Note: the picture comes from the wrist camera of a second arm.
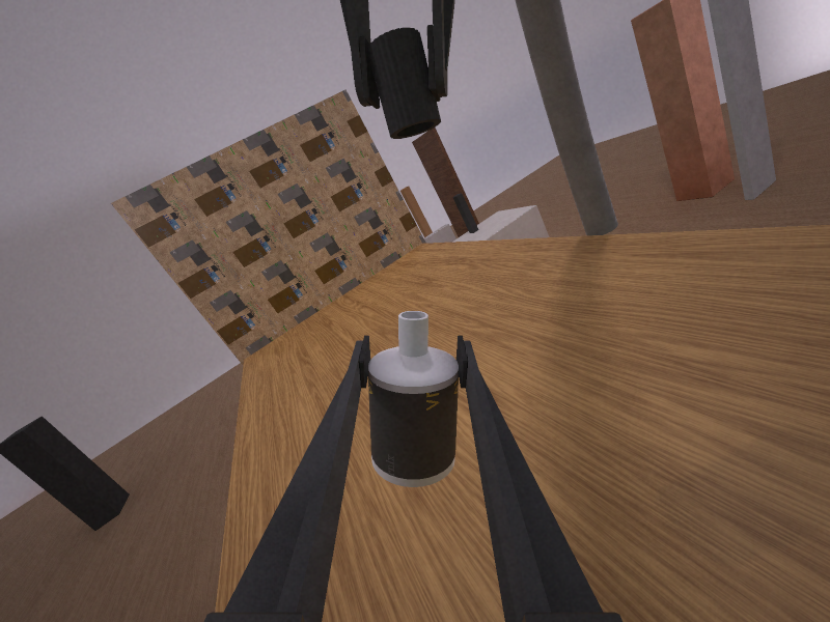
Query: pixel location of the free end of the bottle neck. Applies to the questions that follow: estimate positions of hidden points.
[413, 315]
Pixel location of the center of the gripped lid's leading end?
[415, 129]
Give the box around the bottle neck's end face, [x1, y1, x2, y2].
[398, 310, 428, 319]
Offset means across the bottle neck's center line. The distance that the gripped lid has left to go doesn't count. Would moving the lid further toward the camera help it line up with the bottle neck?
Yes
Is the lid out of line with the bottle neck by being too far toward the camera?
No
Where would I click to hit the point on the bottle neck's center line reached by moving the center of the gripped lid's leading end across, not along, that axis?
[413, 126]
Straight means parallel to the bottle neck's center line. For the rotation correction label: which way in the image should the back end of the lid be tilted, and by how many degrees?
Right, 16°
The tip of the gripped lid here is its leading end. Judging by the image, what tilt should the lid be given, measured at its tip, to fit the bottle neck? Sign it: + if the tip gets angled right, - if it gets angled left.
-16°
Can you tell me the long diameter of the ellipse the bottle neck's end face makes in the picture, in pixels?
30
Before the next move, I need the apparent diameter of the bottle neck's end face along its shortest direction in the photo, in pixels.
9
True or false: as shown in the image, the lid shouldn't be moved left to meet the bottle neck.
False
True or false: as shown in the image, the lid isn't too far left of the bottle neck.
True
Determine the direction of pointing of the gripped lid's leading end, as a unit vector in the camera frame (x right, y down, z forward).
[0.27, 0.94, 0.22]
